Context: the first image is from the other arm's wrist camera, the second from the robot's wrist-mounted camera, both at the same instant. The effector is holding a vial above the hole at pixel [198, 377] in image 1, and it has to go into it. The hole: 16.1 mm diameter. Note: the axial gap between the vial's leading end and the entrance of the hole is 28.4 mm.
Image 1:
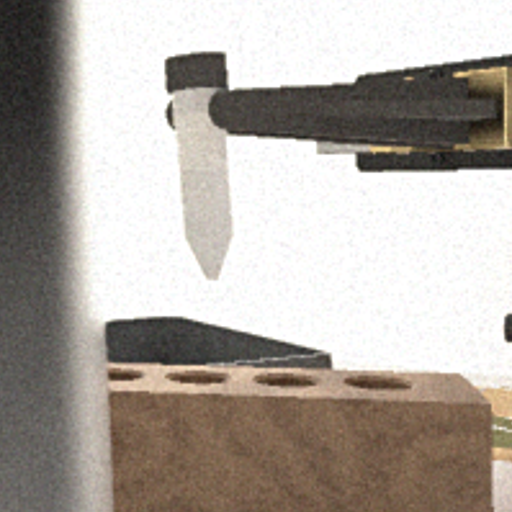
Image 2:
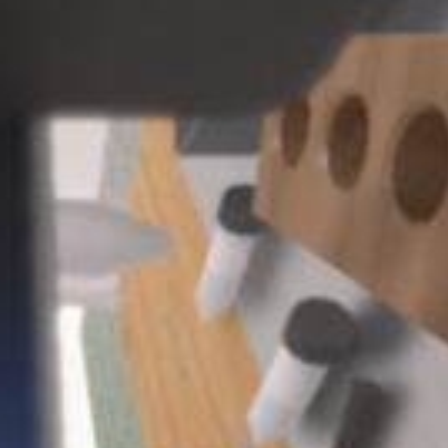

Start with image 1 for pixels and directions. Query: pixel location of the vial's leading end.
(212, 281)
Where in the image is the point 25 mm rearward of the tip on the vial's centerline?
(204, 185)
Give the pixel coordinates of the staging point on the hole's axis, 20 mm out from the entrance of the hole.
(197, 305)
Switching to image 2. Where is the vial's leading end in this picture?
(173, 244)
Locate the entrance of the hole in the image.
(342, 143)
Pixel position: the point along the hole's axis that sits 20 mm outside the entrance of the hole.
(224, 143)
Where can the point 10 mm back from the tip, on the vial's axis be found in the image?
(114, 240)
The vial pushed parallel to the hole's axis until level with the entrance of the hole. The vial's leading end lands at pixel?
(338, 244)
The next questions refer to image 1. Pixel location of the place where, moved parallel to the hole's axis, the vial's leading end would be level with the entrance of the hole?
(214, 390)
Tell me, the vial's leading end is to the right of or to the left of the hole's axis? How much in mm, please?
4 mm right
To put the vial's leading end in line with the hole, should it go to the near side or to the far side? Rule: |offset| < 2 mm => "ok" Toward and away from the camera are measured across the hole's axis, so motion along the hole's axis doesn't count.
far side
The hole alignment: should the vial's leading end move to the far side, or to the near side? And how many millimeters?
16 mm to the far side
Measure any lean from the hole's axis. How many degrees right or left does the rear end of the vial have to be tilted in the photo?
3° right.
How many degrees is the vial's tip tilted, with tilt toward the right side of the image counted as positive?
3°
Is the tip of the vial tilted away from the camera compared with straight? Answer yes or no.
no
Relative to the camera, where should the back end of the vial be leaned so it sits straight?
Toward the camera
